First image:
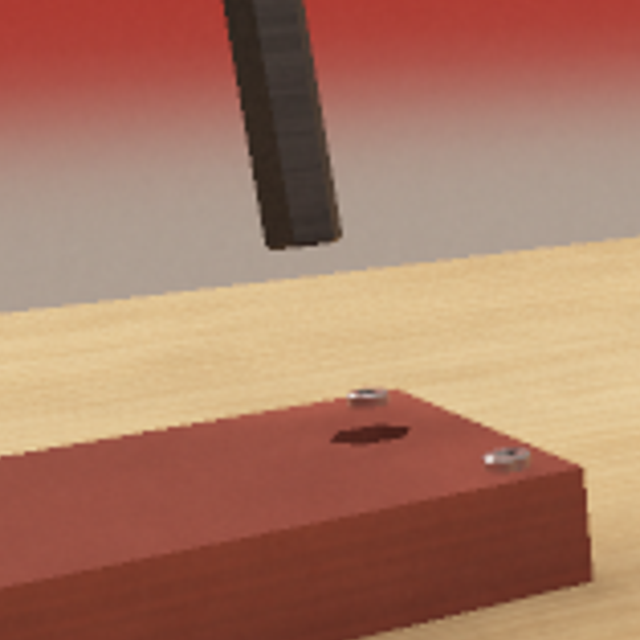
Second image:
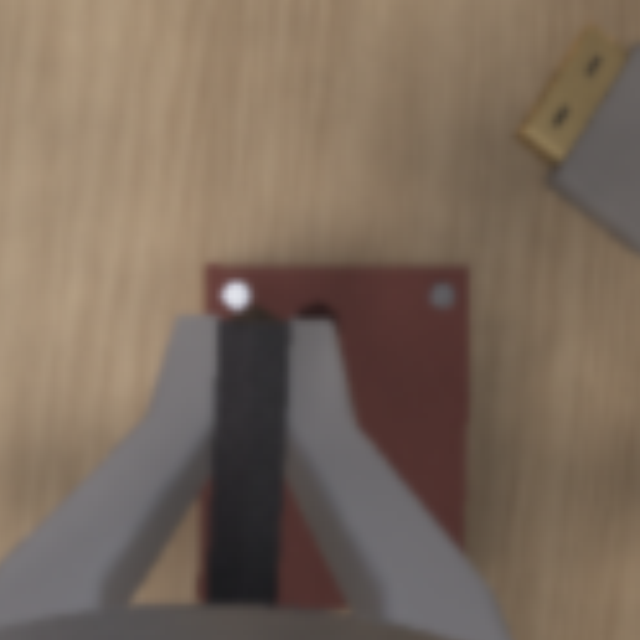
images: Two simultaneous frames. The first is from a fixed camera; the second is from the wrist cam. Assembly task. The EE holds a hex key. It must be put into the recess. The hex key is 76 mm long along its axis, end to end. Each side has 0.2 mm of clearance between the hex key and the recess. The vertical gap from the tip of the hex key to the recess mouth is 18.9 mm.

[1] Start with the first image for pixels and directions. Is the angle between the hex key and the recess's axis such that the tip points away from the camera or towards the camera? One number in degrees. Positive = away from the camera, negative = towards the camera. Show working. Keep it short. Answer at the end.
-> If it were straight, the hex key would be seen about 83° from end-on
It's seen about 87° from end-on
Its back end leans 87 - 83 = 4° away from the camera, so its tip points towards the camera
=> -4

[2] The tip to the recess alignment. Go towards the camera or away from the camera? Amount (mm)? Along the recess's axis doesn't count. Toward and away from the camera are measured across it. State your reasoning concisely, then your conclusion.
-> Tip at [305, 245], recess at [370, 434]
Gap along the axis ≈ 18.9 mm
Pushed straight in, it lands at [325, 414]
Its miss has a component of 24.7 px away from the camera
Scale that way ≈ 2.02 px/mm
Offset = 24.7 / 2.02 = 12.2 mm
=> 12.2 mm towards
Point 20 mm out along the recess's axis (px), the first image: [348, 246]
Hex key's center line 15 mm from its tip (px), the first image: [281, 105]
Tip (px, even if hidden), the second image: [254, 329]
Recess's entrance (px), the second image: [316, 325]
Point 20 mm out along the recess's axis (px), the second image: [333, 327]
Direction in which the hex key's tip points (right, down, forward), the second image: [0.12, 0.10, 0.99]
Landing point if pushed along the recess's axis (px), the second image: [245, 326]

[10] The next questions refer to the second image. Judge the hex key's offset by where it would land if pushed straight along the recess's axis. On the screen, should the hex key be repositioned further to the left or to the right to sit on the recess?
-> It should be repositioned further to the right.
